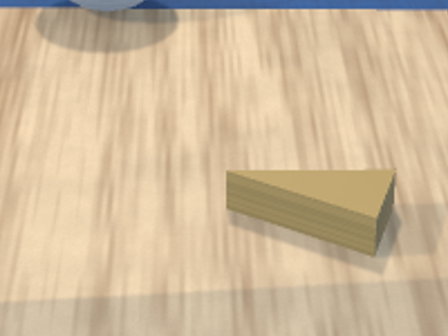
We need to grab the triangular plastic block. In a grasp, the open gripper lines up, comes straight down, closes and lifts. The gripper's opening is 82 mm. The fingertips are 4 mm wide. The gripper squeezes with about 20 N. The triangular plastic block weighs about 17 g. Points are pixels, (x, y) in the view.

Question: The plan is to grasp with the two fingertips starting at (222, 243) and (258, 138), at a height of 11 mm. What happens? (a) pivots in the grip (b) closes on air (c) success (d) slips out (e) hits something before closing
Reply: c
